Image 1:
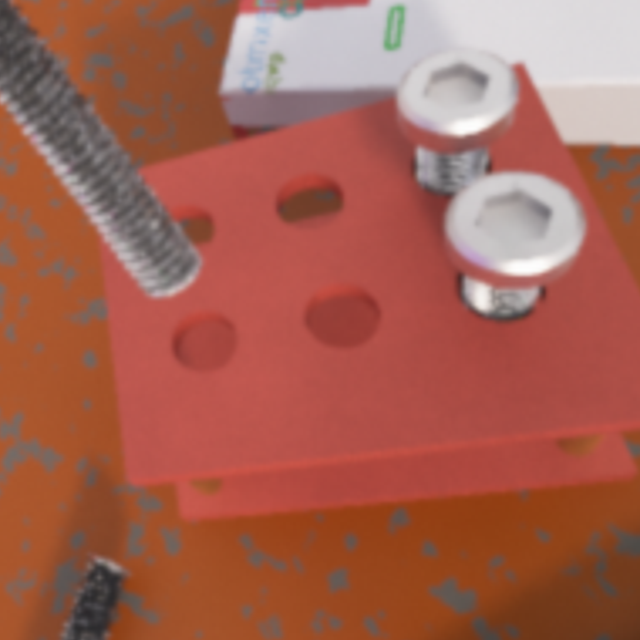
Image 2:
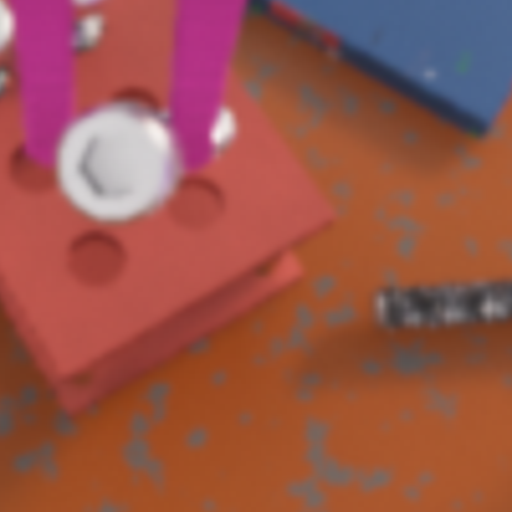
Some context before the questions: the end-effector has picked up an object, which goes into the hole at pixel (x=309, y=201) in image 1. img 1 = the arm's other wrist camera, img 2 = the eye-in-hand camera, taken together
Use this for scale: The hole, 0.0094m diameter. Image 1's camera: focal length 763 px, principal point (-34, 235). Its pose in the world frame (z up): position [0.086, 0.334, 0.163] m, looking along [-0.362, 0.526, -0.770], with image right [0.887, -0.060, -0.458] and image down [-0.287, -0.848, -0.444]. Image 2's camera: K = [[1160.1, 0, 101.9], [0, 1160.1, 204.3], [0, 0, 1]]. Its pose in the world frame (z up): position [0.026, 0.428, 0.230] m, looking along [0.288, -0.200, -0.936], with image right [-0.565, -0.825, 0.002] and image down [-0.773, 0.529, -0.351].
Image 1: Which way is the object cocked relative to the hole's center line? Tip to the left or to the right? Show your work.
Tip at (173, 276)
30 mm back along its center line: (26, 78)
If it were straight, that would be at (90, 141)
The difference has a component of 57.3 px to the left
At about 10.14 px/mm, that's 57.3 / 10.14 = 5.7 mm
Its upper end leans asin(5.7 / 30) = 11° that way, so its tip points to the right
Answer: Right

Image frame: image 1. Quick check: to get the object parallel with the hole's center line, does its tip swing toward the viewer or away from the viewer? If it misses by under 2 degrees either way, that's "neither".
Away

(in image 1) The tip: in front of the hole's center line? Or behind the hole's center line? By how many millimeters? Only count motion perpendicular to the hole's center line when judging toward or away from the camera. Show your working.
Image 1: tip at (173, 276), hole at (309, 201)
Image 2: tip at (206, 129), hole at (36, 166)
Let g be the gap along the axis, d the offset away from image 1's camera, and s the offset to the right in image 1
s ≈ -19.2 mm
In image 1 it looks -5.4 mm out along the axis: 0.49 g + 0.86 d + 0.14 s = -5.4
In image 2 it looks 2.1 mm out along the axis: 0.39 g - 0.46 d + 0.8 s = 2.1
Solving: g = 24.6 mm, d = -17.1 mm
Answer: 17.1 mm in front

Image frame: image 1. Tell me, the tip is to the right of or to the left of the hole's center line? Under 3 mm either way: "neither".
Left
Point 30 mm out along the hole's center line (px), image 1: (280, 80)
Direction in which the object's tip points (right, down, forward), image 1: [0.61, 0.73, 0.31]
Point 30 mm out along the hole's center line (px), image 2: (26, 84)
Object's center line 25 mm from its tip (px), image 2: (167, 144)
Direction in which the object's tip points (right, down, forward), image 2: [0.28, -0.14, 0.95]
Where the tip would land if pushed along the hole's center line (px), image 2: (193, 191)
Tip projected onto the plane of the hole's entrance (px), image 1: (216, 344)
